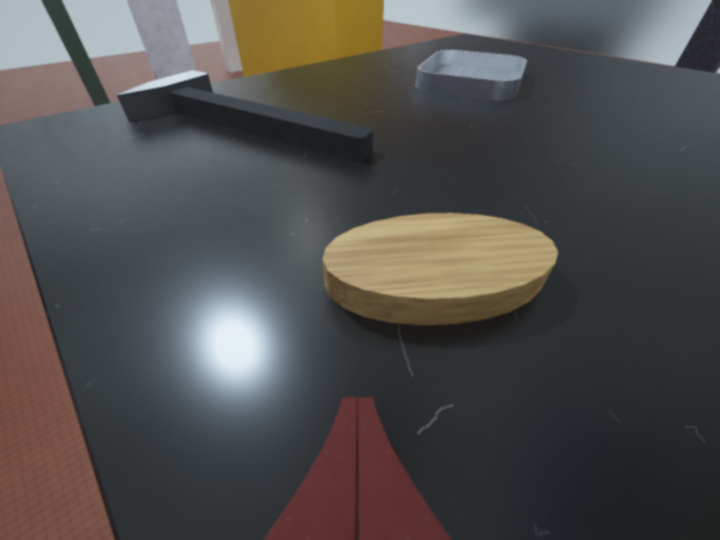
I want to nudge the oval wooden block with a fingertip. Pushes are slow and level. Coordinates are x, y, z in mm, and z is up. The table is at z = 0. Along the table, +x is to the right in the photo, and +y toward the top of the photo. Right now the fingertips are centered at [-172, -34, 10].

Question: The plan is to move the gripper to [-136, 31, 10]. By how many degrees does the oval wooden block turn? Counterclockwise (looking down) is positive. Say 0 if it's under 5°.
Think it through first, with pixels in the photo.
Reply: The push goes from [357, 408] to [426, 286].
In the photo, it goes mostly up.
The center of mass is at [438, 263].
The push's line passes through the center of mass.
Pushing up, through the center of mass, slides it with almost no turn.
Answer: 0
